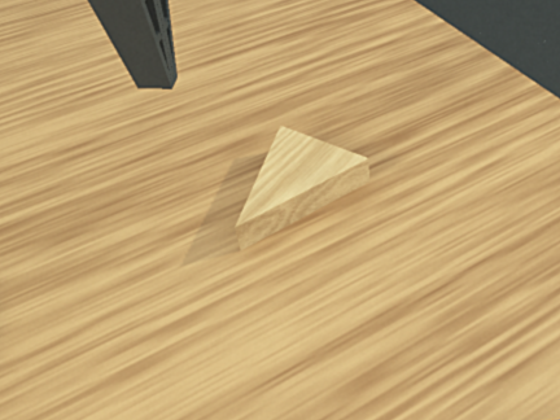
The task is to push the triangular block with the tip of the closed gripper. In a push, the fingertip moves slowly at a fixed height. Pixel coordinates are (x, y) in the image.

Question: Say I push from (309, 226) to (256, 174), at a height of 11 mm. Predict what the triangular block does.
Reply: It slides, and turns clockwise by about 55° (seen from above).
